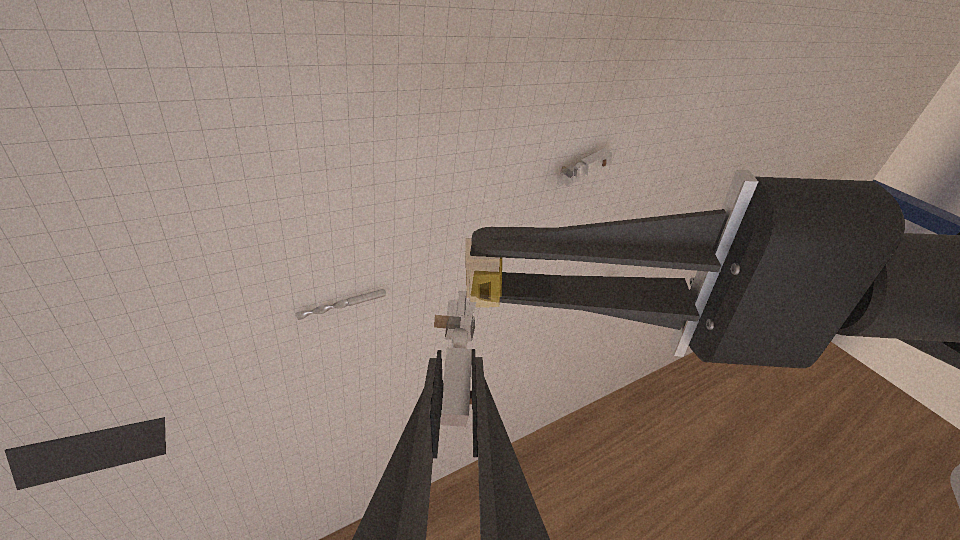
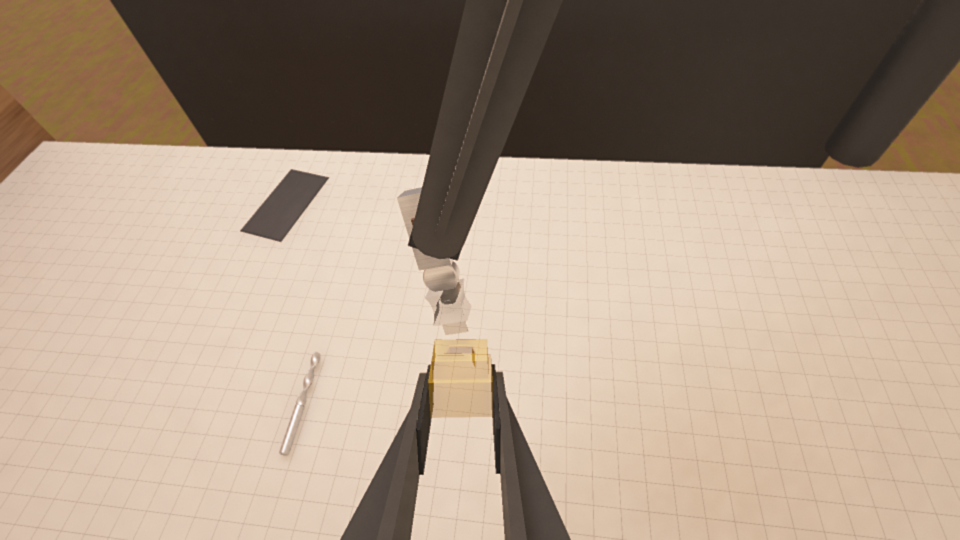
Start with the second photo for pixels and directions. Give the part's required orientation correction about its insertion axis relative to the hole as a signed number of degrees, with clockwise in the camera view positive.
-7°

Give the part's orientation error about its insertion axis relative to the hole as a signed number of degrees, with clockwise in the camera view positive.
7°

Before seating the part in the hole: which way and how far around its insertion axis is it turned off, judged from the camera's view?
clockwise 7°

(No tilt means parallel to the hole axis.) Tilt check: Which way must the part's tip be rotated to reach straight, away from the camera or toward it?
The tip must be rotated 4° away from the camera.

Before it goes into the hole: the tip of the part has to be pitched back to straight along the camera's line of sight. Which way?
Away from the lens

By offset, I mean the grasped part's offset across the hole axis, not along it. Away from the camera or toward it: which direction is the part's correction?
Toward the camera.

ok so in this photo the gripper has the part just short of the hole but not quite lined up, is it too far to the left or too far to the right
too far to the left

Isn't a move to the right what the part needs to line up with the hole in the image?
Yes

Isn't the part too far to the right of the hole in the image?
No

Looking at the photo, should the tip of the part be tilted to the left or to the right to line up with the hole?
To the left.

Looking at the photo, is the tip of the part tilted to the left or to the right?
To the right.

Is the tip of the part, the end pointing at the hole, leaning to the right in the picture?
Yes
